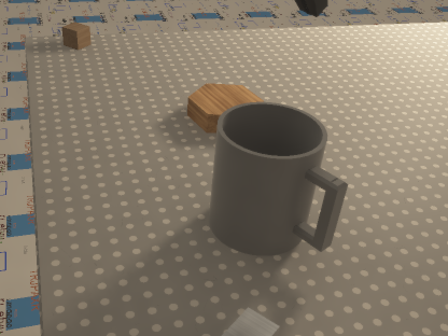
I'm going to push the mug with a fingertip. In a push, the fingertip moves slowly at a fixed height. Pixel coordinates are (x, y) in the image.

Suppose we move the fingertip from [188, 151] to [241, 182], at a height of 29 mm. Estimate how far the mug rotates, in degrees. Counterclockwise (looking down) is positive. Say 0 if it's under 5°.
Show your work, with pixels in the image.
In the image, it goes mostly right.
The center of mass is at [268, 188]. Projected to the push's height, it's at [266, 198].
The push's line passes through the center of mass.
Pushing right, through the center of mass, slides it with almost no turn.
Answer: 0
